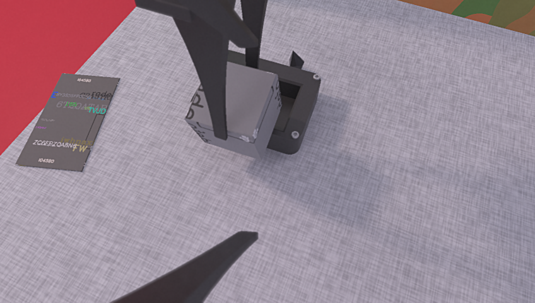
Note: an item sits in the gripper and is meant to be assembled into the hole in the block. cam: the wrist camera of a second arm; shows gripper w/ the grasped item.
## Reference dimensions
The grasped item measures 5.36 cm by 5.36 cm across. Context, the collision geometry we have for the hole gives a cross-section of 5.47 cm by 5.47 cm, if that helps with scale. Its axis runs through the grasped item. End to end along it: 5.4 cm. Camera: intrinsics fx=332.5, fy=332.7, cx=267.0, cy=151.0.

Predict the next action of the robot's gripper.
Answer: Tilt the item's tail end 7.0° to the right and 10.4° away from the viewer, pivoting on its lower end. Move the item 21 mm to the right and 32 mm away from the viewer. Then slide it straight in.
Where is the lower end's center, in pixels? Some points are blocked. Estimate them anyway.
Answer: [243, 123]
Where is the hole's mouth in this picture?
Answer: [264, 98]
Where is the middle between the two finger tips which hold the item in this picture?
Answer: [237, 108]
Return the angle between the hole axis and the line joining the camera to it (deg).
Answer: 37.3
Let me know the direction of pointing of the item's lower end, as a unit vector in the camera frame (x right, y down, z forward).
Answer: [0.11, 0.30, 0.95]
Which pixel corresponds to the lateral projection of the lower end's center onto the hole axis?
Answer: [264, 93]
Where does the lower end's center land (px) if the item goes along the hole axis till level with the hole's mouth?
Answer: [244, 128]
